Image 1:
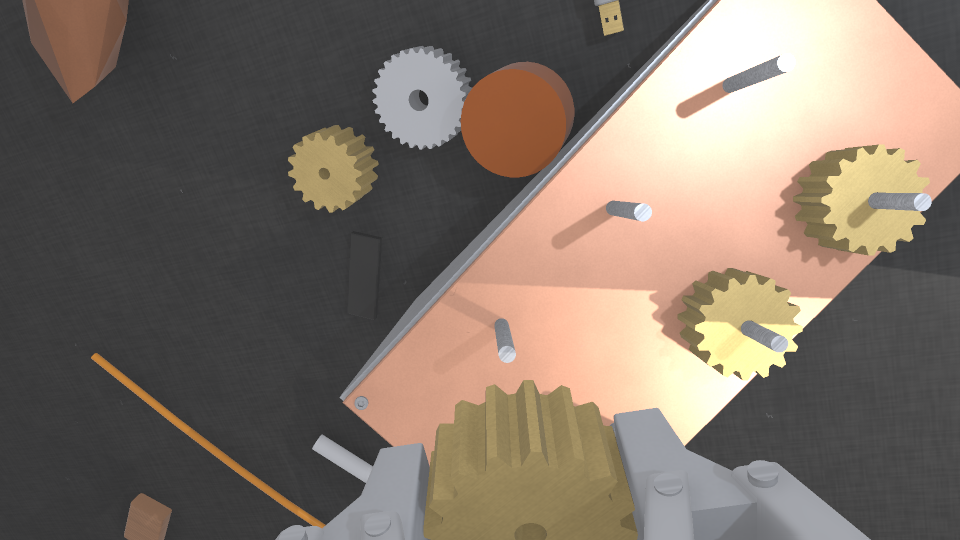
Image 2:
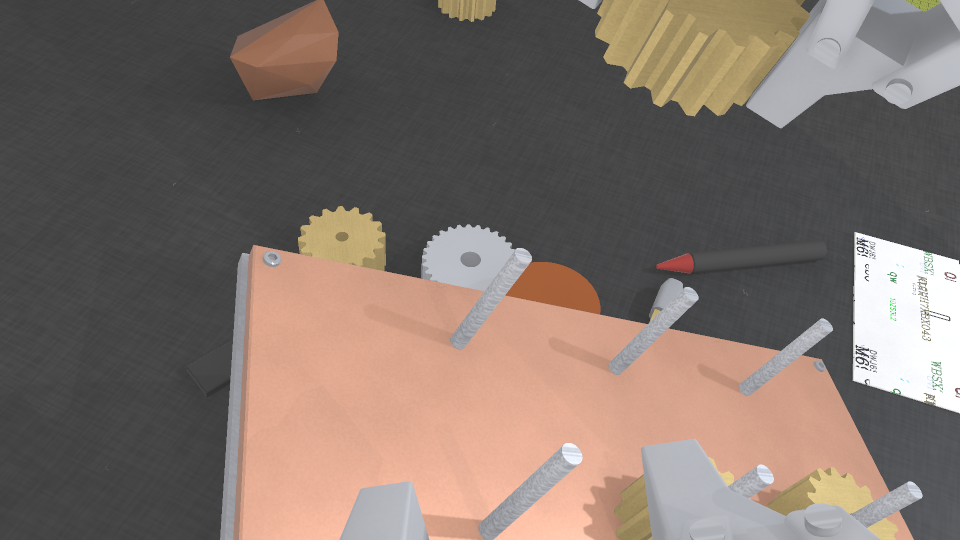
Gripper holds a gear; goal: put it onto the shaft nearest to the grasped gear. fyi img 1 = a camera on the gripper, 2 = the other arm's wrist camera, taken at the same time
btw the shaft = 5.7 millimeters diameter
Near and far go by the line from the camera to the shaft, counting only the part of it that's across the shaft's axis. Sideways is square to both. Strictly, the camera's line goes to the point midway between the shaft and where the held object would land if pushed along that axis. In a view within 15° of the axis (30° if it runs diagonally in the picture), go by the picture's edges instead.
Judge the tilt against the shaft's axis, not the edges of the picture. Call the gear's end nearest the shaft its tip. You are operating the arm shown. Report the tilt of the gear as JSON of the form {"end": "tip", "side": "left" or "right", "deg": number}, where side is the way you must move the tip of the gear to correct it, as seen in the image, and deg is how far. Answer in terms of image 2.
{"end": "tip", "side": "left", "deg": 4.0}
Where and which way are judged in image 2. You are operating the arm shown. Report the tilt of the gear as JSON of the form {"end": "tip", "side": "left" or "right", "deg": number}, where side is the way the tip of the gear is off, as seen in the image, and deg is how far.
{"end": "tip", "side": "right", "deg": 4.0}
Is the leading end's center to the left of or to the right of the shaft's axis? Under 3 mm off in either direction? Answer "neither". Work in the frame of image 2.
neither
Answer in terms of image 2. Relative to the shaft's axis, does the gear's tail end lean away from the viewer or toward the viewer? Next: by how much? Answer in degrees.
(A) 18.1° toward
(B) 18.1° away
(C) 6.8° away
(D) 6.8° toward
A
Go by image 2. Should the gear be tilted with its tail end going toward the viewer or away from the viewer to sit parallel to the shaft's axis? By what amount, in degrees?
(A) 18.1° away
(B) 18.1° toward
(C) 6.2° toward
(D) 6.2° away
A
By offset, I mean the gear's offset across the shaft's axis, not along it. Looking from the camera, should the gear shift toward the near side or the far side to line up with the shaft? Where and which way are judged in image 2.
Far side
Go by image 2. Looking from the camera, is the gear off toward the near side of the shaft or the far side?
Near side
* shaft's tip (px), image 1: (507, 354)
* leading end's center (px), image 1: (524, 456)
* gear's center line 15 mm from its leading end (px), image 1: (528, 511)
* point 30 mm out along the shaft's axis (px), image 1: (512, 382)
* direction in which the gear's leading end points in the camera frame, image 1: [0.00, -0.44, 0.90]
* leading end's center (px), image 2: (676, 48)
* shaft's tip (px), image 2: (523, 255)
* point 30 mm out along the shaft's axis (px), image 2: (578, 182)
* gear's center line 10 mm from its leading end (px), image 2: (698, 14)
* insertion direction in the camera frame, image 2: [-0.45, 0.62, 0.64]
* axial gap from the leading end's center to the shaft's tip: 74.3 mm
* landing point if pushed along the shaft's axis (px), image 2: (518, 257)
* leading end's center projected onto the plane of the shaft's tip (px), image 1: (506, 361)
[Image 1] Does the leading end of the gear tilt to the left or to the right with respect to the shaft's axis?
right
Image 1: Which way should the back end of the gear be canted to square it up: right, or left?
It should be canted right.
